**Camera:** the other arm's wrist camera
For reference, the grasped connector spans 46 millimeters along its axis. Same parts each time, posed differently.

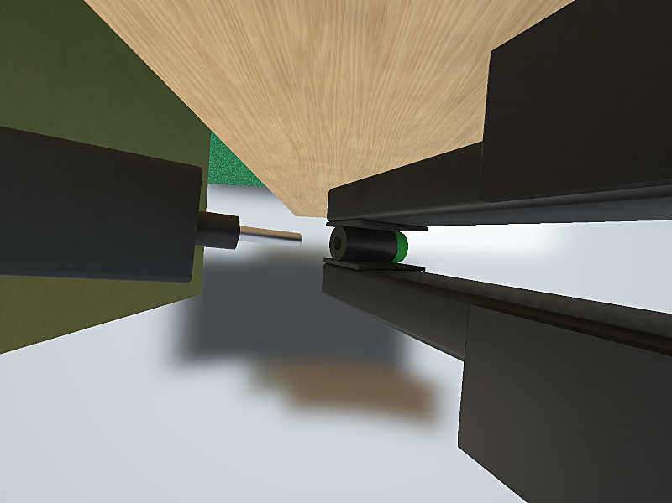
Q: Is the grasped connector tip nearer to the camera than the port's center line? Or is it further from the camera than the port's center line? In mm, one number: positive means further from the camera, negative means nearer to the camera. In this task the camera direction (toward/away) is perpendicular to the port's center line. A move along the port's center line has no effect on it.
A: 1
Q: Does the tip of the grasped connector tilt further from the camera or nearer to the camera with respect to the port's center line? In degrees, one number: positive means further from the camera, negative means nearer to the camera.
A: -1.3
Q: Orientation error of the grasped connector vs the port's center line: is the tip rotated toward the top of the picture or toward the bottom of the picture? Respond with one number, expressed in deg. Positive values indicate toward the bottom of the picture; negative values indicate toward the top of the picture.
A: 2.4
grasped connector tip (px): [300, 240]

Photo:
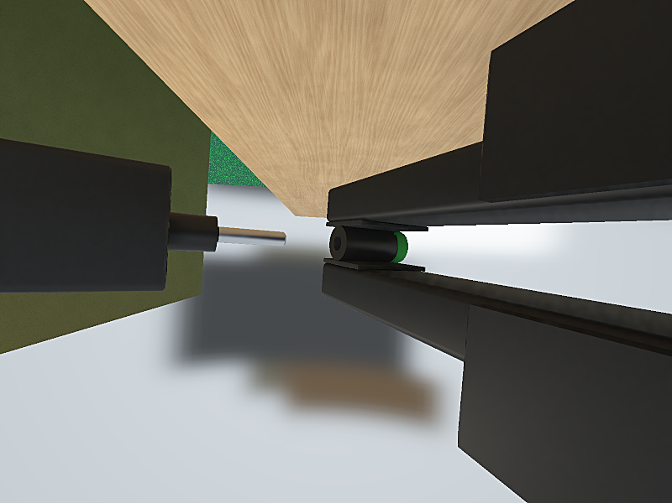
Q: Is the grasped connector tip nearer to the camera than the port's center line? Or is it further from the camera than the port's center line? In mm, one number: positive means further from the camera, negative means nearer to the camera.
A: 0
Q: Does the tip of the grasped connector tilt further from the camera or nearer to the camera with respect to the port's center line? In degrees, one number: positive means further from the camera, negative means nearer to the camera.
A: 0.0
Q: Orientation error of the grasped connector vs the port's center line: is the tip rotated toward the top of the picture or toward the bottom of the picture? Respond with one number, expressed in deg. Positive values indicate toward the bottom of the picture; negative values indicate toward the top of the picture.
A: 0.0
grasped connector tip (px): [284, 239]

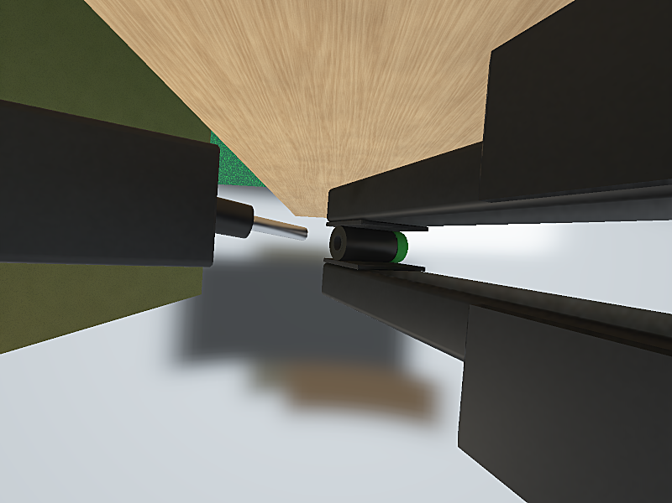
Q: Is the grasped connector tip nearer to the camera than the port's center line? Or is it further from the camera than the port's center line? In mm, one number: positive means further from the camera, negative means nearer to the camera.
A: 3
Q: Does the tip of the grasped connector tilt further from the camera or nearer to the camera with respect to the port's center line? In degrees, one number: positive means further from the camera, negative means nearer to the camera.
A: 8.1
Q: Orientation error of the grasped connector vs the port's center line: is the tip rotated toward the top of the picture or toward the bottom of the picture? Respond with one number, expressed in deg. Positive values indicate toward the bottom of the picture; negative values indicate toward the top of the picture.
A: 6.3
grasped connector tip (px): [305, 234]

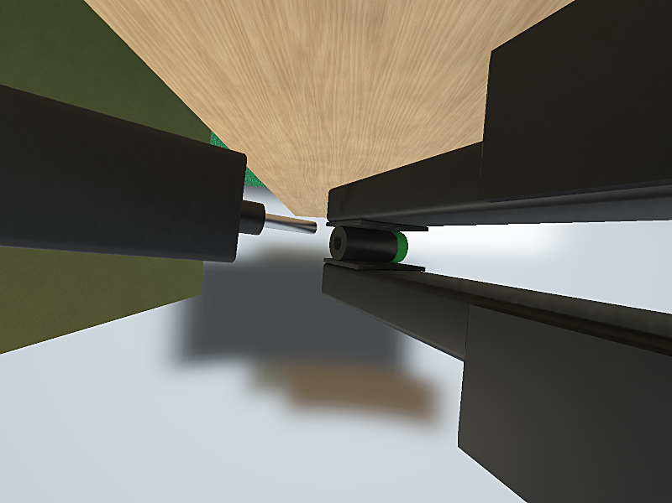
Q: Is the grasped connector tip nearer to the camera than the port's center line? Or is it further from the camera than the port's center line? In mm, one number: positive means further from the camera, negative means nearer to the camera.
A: 5
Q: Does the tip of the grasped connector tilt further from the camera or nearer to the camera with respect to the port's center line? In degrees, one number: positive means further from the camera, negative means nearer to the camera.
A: 5.8
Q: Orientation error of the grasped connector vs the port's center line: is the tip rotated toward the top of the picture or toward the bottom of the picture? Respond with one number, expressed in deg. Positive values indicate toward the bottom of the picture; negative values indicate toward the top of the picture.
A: 3.1
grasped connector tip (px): [315, 228]
